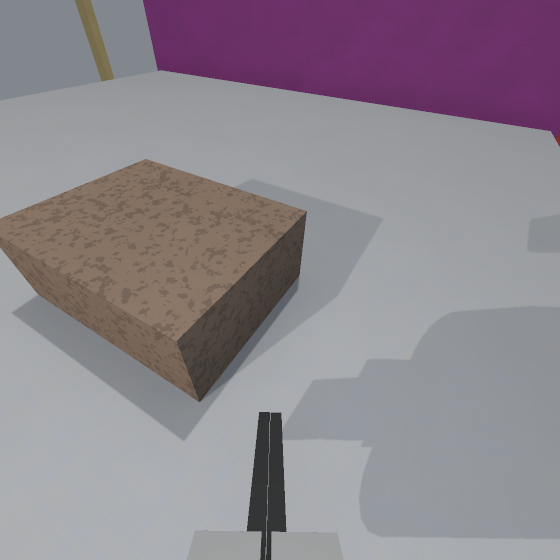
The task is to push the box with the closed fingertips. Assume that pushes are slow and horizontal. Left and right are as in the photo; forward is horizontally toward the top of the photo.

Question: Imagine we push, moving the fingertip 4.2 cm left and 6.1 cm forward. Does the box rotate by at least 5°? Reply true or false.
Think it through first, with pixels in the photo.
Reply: The push goes from (269, 431) to (197, 313).
In the photo, it goes mostly up.
The center of mass is at (166, 254). Projected to the push's height, it's at (172, 271).
The push's line passes through the center of mass.
Pushing up, through the center of mass, slides it with almost no turn.
Answer: false
